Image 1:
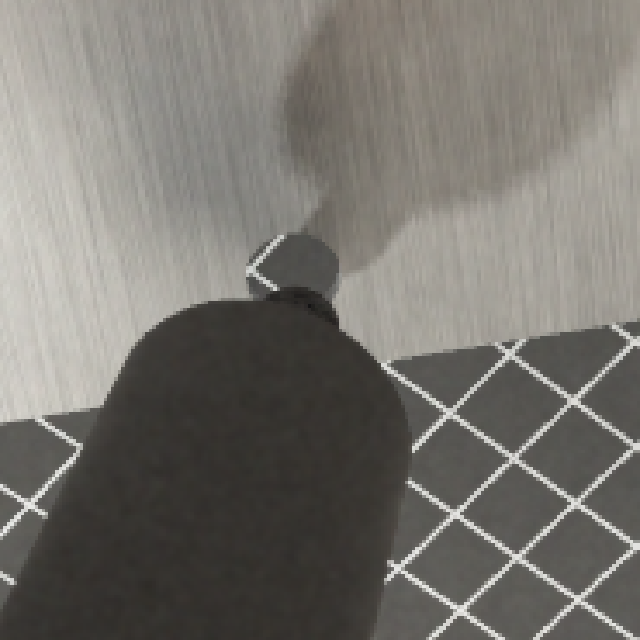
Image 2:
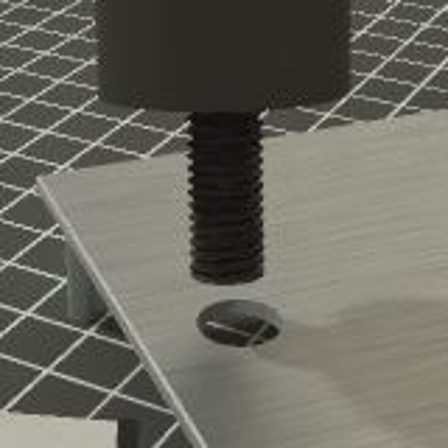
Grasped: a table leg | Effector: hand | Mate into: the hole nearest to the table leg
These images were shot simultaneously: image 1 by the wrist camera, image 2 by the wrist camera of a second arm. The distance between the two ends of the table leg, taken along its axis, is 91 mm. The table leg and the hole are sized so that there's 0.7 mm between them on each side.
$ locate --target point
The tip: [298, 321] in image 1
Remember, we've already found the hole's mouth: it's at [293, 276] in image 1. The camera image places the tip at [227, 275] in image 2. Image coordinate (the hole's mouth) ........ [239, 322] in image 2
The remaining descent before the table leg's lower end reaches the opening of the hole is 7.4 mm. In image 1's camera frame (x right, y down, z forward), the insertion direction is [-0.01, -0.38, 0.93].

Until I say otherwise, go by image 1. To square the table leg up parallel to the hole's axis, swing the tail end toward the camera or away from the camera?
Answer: away
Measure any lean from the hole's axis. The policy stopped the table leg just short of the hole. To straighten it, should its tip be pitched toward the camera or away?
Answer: Its tip should be pitched toward the camera.
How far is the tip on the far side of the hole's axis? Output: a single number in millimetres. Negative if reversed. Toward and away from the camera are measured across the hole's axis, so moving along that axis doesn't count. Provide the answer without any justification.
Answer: 2
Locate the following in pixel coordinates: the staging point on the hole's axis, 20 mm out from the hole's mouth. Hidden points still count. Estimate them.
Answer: [310, 368]
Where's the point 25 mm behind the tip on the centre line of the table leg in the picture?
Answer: [256, 439]
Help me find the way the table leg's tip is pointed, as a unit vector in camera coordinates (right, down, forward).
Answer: [0.26, -0.35, 0.90]
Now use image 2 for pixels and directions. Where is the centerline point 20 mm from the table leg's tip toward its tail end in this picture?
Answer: [224, 123]
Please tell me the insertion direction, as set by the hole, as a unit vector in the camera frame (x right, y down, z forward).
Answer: [0.01, 0.88, 0.48]
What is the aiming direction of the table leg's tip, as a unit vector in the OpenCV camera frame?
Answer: [0.03, 0.97, 0.23]
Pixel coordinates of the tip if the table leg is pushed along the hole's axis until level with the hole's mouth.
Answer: [226, 323]
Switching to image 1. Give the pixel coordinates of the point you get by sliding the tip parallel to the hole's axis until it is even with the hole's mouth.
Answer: [292, 289]
